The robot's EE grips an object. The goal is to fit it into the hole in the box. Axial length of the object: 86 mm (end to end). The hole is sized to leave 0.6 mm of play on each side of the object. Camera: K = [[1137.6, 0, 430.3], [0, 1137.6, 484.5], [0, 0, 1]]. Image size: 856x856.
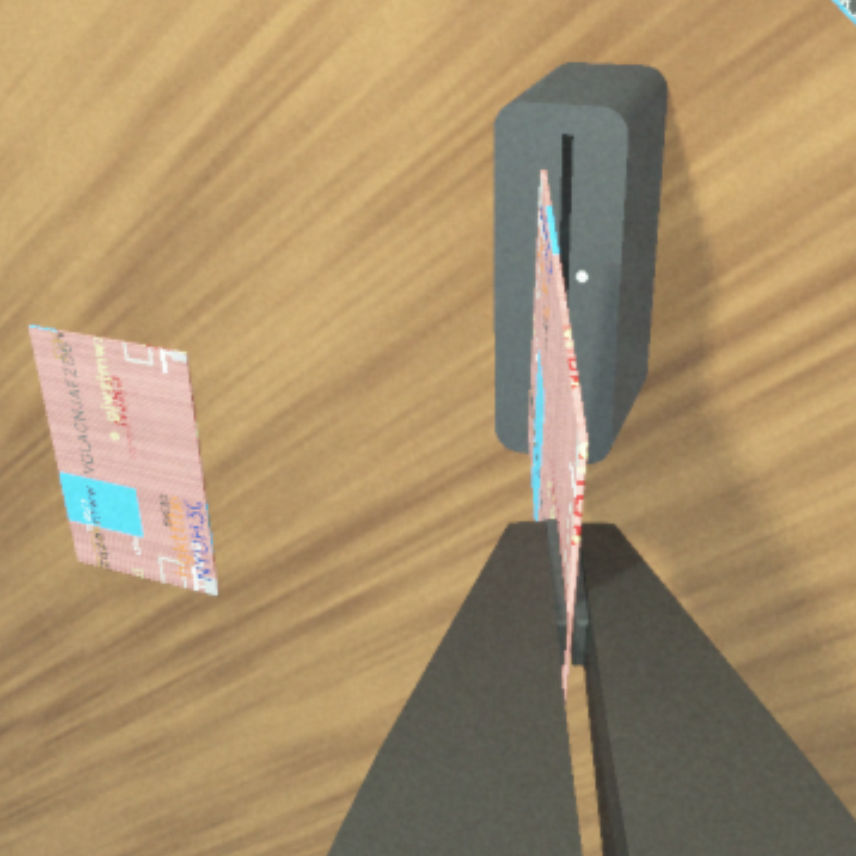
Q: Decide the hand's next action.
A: Swing the object's rear end 20° left and 4° up in the image, pivoting on its tip. Roll it 2° counterclockwise, as seen from its rear end. Then push it straight in.
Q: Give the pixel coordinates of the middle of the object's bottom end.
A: [536, 310]
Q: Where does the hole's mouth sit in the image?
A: [563, 274]
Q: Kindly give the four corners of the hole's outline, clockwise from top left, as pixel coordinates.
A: [562, 135], [573, 136], [565, 396], [555, 395]
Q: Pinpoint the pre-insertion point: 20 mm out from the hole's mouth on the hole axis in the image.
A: [534, 311]
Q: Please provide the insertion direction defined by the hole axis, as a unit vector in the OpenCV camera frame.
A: [0.36, -0.50, 0.79]
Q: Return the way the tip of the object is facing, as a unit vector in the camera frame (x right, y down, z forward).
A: [0.03, -0.58, 0.81]
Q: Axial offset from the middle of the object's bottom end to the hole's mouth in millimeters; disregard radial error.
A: 19.4 mm
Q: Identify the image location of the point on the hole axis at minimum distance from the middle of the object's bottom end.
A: [535, 310]
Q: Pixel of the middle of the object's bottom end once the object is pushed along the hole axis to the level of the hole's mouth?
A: [564, 274]
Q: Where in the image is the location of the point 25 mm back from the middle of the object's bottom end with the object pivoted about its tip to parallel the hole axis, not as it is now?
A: [493, 365]
